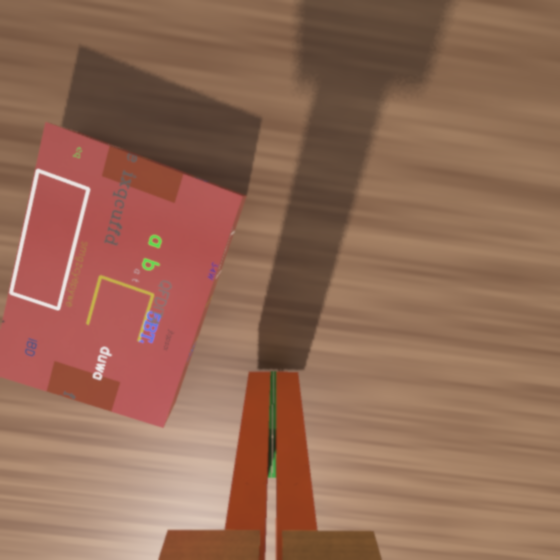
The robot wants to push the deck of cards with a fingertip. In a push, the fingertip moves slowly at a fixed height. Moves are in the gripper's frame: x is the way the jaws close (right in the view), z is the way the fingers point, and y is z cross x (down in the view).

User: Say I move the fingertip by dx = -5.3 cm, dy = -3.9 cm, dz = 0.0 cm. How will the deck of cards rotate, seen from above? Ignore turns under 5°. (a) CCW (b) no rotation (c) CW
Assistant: b
